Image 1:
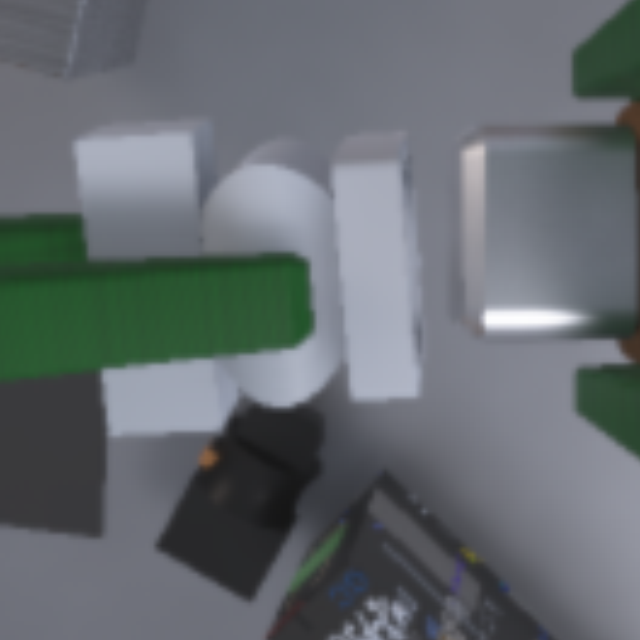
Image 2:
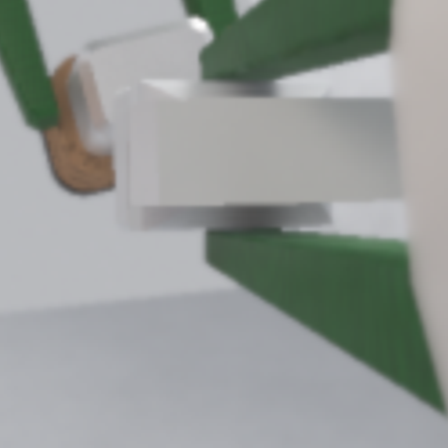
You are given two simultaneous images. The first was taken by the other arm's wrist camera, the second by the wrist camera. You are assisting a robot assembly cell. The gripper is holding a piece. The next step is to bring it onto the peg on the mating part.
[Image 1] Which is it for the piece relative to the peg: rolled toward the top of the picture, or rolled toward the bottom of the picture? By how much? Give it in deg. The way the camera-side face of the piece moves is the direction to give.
13 degrees down
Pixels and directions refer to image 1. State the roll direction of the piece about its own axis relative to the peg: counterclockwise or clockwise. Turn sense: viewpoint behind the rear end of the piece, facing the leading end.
clockwise
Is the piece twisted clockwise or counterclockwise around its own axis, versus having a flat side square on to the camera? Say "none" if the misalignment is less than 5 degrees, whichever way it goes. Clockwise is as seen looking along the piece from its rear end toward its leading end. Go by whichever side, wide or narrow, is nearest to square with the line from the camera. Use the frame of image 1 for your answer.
clockwise
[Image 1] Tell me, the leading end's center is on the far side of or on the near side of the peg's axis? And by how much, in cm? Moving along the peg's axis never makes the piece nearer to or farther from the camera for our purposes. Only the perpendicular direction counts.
1.59 cm to the far side
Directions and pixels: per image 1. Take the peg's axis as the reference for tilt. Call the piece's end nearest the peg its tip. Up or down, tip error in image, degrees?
Up 3°
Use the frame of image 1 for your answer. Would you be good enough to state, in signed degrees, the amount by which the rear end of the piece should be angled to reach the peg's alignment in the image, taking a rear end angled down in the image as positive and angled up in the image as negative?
-3°
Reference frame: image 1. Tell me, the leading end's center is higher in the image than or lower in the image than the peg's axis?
lower
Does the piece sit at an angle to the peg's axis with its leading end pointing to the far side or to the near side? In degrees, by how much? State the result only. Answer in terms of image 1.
10 degrees to the near side
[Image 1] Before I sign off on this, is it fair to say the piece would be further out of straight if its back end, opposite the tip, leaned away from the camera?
Yes
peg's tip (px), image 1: (455, 232)
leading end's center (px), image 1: (413, 259)
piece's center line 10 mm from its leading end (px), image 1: (333, 263)
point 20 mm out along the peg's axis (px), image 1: (279, 233)
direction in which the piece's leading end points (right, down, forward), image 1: [0.99, -0.06, -0.09]
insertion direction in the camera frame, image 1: [1.00, -0.01, 0.07]
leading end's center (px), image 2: (201, 158)
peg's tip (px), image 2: (155, 75)
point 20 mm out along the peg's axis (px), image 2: (179, 42)
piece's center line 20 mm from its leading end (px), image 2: (244, 154)
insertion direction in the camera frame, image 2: [-0.08, 0.17, 0.98]
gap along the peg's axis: 0.31 cm
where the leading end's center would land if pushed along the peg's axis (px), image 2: (197, 161)
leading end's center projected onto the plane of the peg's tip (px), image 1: (438, 258)
